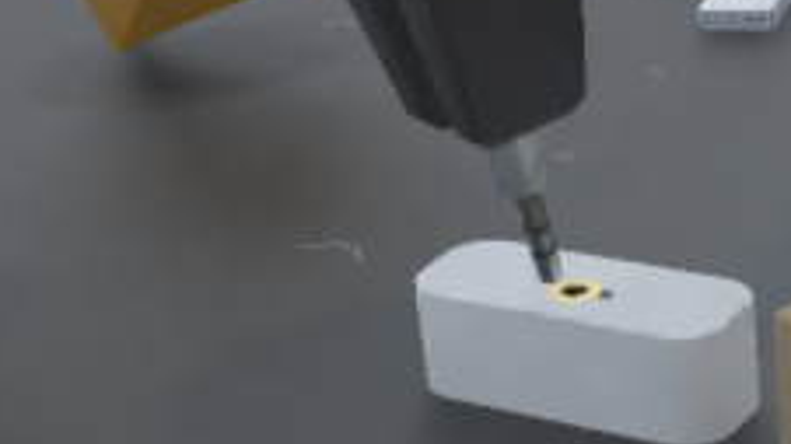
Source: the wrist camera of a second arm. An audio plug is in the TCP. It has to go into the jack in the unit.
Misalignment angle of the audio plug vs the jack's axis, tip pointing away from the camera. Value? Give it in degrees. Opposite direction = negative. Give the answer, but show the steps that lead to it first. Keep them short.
If it were straight, the audio plug would be seen about 65° from end-on
It's seen about 65° from end-on
Its top leans 65 - 65 = 0°
Answer: 0

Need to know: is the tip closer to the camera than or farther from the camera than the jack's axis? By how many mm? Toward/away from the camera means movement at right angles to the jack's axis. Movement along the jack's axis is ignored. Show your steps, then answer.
Tip at (552, 280), jack at (574, 290)
Gap along the axis ≈ 2.7 mm
Pushed straight in, it lands at (554, 298)
Its miss has a component of 6.2 px closer to the camera
Scale that way ≈ 3.17 px/mm
Offset = 6.2 / 3.17 = 2.0 mm
Answer: 2.0 mm closer

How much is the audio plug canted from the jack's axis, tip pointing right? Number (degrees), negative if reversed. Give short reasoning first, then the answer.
Tip at (552, 280)
20 mm back along its center line: (512, 144)
If it were straight, that would be at (537, 139)
The difference has a component of 24.9 px left
At about 7.82 px/mm, that's 24.9 / 7.82 = 3.2 mm
Its top leans asin(3.2 / 20) = 9° that way, so its tip points right
Answer: 9

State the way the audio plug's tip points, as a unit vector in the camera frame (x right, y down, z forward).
[0.23, 0.87, 0.44]
